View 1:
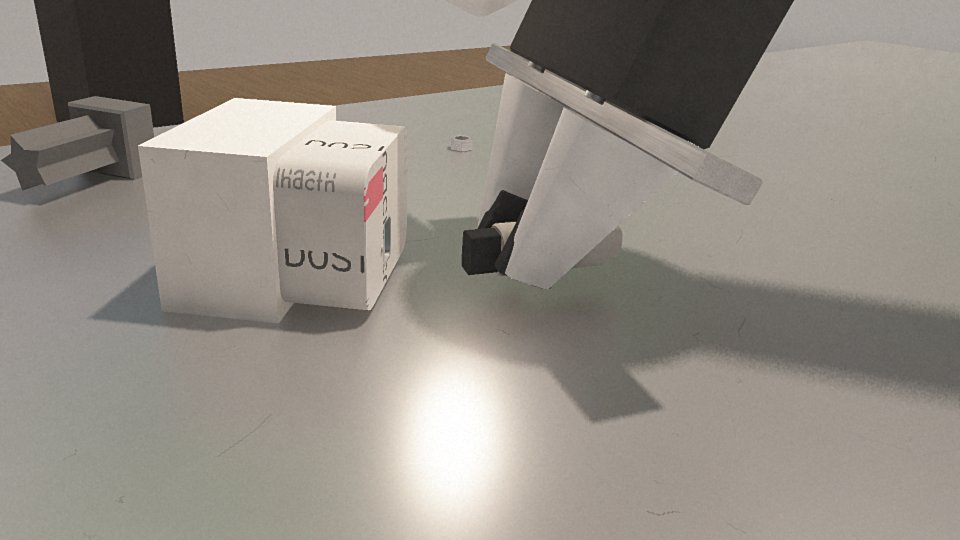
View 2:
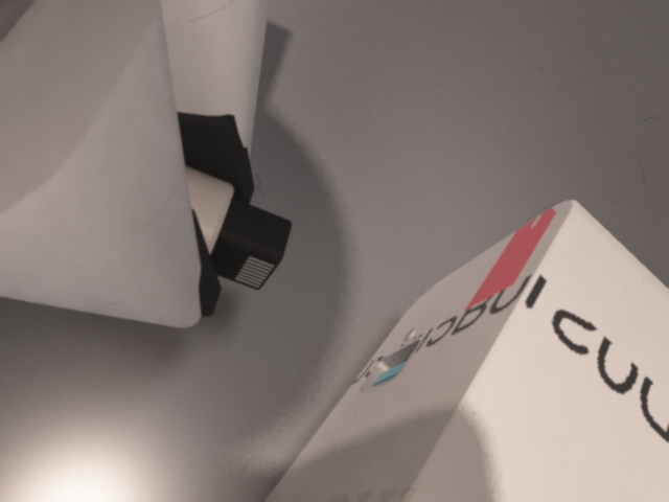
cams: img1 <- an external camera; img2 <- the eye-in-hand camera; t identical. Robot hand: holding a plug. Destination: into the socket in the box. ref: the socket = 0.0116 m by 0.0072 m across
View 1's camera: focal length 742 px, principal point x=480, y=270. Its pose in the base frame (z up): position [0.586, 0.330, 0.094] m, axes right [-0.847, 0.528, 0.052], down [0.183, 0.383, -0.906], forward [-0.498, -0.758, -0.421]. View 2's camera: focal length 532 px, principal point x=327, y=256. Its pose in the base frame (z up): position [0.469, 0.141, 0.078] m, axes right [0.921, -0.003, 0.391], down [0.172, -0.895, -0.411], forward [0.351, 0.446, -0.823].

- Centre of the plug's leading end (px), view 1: x=465, y=252
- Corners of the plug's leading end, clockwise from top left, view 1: x=462, y=228, x=471, y=238, x=468, y=277, x=460, y=266
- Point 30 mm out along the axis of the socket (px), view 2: x=231, y=215

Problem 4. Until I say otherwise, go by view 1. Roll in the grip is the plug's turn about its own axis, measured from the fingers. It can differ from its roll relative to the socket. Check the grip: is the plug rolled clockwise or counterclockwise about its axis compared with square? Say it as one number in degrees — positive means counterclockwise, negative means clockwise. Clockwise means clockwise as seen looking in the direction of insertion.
0

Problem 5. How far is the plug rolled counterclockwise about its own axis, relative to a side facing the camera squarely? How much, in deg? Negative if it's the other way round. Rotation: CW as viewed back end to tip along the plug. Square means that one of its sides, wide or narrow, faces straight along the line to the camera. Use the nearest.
26
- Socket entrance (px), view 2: x=388, y=367
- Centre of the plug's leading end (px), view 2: x=275, y=257

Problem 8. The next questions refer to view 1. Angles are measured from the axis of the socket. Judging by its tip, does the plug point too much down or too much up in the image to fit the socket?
down

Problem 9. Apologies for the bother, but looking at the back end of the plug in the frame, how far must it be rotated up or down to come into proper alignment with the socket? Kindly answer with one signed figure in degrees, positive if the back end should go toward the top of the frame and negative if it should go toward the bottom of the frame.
-10°
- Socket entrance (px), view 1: x=387, y=239
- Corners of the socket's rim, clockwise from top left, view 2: x=382, y=359, x=423, y=337, x=396, y=376, x=356, y=394
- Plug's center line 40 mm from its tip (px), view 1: x=597, y=240
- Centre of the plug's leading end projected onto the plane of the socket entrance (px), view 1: x=386, y=245

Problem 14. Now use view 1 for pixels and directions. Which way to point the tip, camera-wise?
Away from the camera.

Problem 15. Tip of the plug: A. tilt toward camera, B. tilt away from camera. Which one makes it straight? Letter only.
B

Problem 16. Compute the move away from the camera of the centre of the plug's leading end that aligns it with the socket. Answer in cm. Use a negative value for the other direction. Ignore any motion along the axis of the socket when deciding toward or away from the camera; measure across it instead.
0.03

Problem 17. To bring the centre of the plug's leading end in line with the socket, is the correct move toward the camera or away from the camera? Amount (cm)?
Away, 0.03 cm
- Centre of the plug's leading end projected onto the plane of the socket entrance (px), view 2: x=387, y=364
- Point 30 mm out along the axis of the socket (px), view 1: x=496, y=249
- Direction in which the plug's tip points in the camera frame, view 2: [0.90, 0.35, 0.25]

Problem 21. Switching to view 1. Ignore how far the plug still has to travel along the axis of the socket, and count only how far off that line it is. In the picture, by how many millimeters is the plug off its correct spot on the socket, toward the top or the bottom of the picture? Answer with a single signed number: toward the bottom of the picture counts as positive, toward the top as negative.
+1.6 mm

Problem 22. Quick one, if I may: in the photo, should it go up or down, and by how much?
Up, 1.6 mm
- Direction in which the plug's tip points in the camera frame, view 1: [-0.94, 0.10, -0.33]

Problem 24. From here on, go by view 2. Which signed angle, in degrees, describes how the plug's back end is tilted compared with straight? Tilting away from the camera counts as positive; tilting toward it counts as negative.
-14°

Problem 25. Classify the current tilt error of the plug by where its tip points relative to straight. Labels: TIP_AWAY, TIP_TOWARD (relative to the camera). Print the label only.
TIP_AWAY
